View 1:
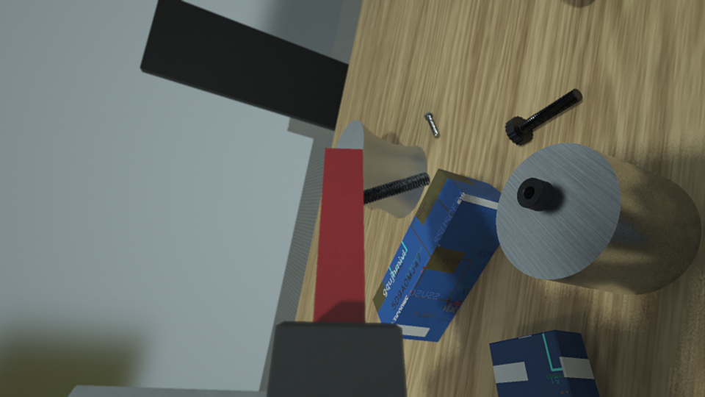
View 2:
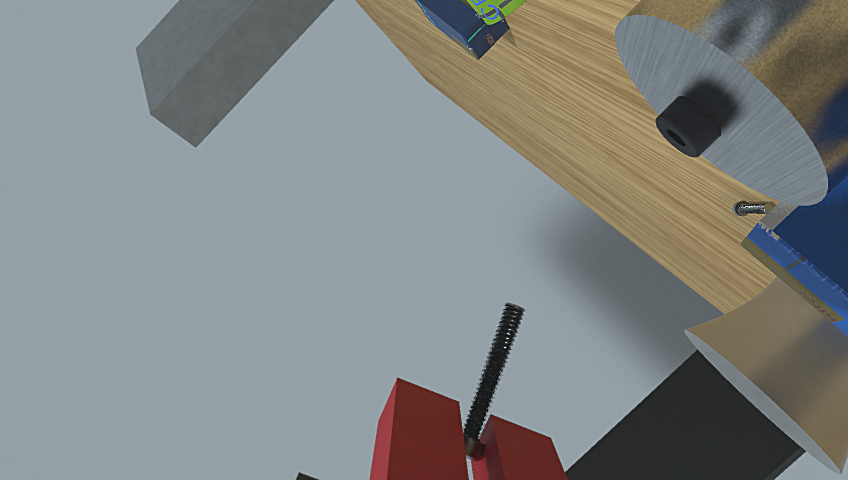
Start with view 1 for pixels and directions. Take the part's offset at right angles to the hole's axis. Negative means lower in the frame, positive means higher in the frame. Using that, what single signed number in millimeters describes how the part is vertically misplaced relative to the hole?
-4.6 mm
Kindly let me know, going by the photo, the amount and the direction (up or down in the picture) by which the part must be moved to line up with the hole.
Up, 4.6 mm
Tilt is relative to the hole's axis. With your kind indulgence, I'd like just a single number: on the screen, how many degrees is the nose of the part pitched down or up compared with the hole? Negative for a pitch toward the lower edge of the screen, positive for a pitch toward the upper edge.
+29°
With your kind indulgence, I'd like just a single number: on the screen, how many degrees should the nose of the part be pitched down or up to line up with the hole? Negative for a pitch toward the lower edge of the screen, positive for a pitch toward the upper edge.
-29°
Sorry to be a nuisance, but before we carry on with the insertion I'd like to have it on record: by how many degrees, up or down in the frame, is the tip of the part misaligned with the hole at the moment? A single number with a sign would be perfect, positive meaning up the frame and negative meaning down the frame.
+29°
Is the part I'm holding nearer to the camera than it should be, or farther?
It's nearer than it should be.
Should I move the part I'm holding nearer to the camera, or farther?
I should move it farther.
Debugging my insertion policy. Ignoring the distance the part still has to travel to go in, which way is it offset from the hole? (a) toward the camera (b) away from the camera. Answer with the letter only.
a
